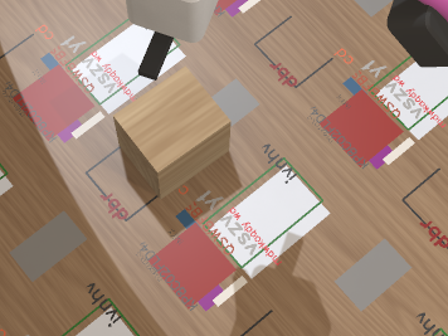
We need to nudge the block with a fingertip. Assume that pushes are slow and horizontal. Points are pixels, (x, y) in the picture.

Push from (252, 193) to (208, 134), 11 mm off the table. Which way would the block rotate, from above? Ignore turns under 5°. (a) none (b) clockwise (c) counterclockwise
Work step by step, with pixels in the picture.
In the picture, it goes mostly up.
The center of mass is at (172, 133). Projected to the push's height, it's at (173, 142).
The push's line passes right of the center of mass.
Pushing up, right of the center of mass, turns it counterclockwise.
Answer: c
